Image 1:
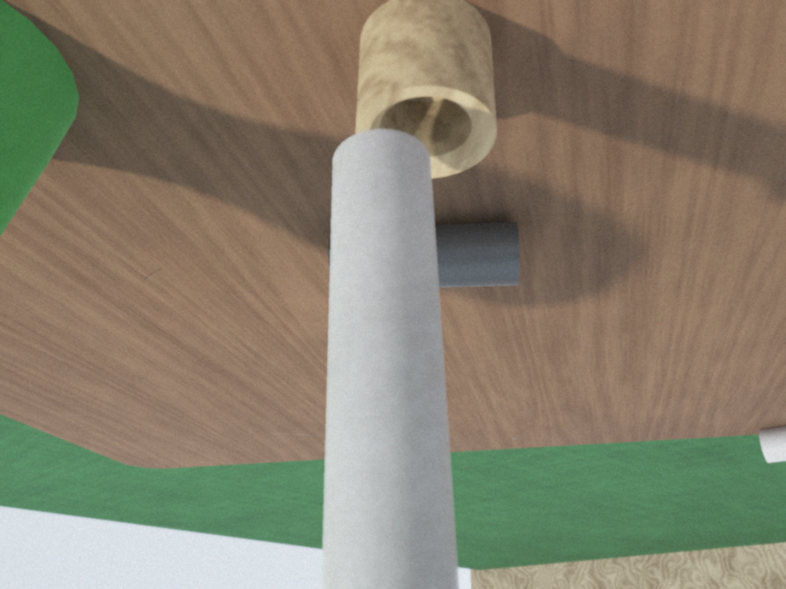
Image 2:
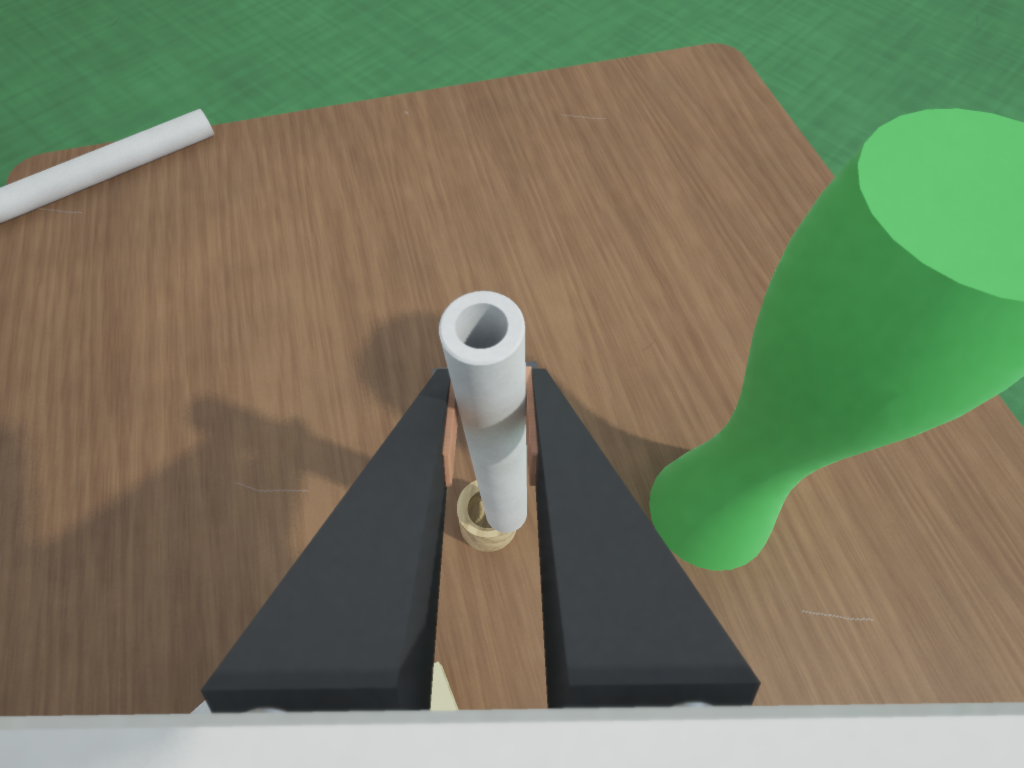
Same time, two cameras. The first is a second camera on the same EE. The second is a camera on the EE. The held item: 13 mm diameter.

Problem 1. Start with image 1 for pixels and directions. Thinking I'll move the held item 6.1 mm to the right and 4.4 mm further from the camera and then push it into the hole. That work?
Not yet. Tilt the held item's back end 2° to the left and 4° further from the camera, pivoting on its tip. Then make that move, and push it straight in.
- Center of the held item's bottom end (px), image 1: x=381, y=163
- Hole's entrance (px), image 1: x=425, y=136
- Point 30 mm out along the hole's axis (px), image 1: x=427, y=325
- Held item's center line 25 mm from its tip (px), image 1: x=385, y=329
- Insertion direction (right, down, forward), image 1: [0.02, -0.89, 0.46]
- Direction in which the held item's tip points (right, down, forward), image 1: [-0.02, -0.86, 0.51]
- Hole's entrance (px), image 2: x=487, y=506
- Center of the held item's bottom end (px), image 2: x=506, y=511
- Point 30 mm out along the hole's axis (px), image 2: x=485, y=473
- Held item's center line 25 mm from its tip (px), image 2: x=503, y=489
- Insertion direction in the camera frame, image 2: [-0.01, 0.49, 0.87]
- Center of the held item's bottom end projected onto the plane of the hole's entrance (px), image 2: x=506, y=520
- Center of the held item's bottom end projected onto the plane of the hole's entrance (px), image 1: x=383, y=115
